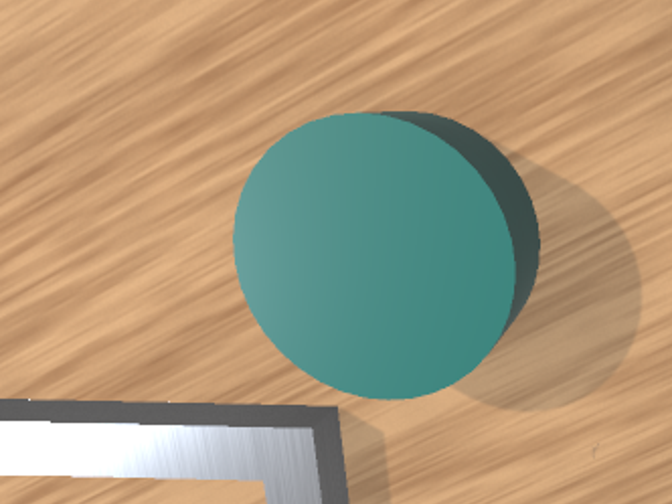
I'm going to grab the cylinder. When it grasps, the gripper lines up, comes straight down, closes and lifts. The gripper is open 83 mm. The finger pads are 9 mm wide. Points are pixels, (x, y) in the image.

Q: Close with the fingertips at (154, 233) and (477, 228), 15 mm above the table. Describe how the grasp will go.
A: A finger hits the cylinder on the way in.
